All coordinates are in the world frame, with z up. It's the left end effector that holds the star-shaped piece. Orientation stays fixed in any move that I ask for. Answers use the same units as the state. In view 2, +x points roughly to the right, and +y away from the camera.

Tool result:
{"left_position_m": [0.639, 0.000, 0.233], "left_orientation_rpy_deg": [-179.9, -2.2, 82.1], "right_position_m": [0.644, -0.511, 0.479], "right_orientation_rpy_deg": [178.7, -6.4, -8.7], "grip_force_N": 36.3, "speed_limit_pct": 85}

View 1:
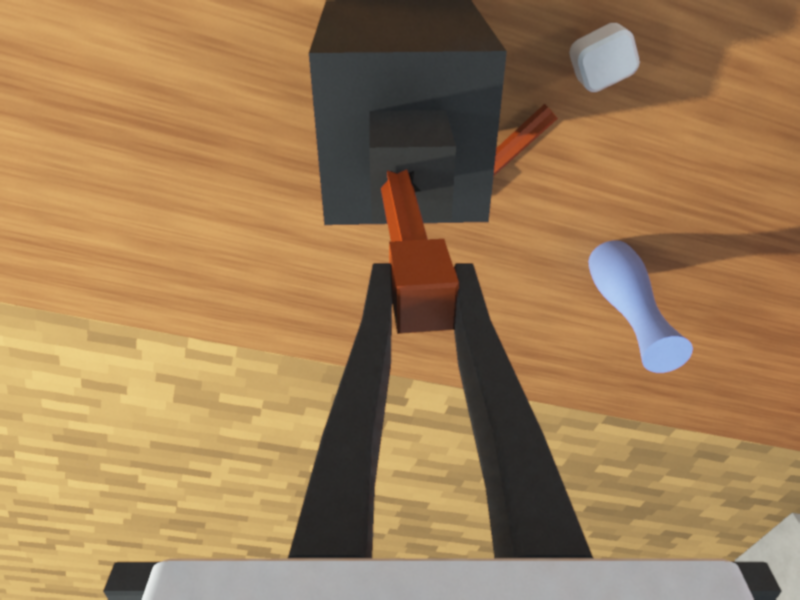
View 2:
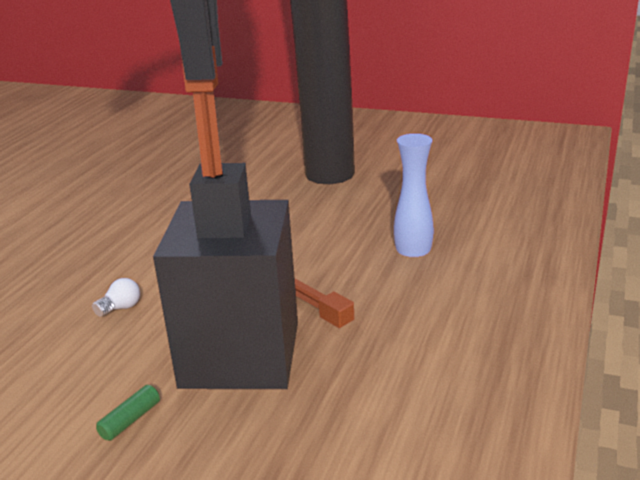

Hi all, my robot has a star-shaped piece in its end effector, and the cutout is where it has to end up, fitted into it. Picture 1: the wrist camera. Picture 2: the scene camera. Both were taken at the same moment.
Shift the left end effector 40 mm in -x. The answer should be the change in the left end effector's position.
[-0.040, 0.000, 0.000]
